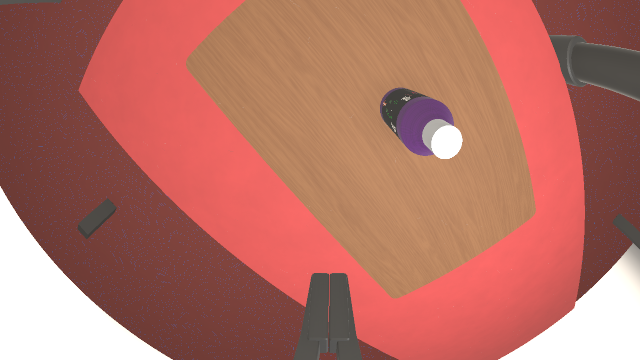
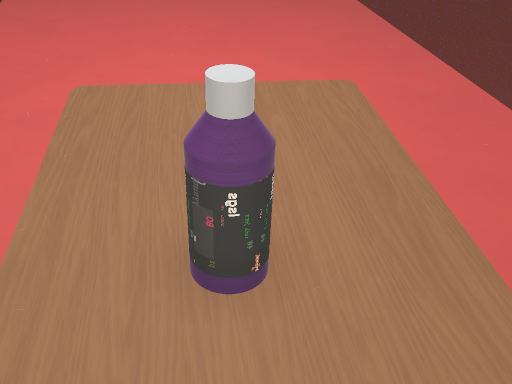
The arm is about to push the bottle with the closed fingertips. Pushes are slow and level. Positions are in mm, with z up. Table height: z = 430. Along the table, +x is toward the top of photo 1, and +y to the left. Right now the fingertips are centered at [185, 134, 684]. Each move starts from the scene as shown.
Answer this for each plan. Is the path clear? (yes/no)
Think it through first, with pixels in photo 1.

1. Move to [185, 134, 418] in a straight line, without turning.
Path of the gripper's tip: [329, 282] to [330, 124]
Height above the table: 254 mm to -12 mm
After 254 mm, a finger hits the table at [334, 130].
Answer: no

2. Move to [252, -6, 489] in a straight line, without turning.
Path of the gripper's tip: [329, 282] to [456, 87]
Height above the table: 254 mm to 59 mm
After 139 mm, a finger hits the bottle at [439, 136].
Answer: no

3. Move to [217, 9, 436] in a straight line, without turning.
Path of the gripper's tip: [329, 282] to [425, 108]
Height above the table: 254 mm to 6 mm
After 154 mm, a finger hits the bottle at [417, 137].
Answer: no
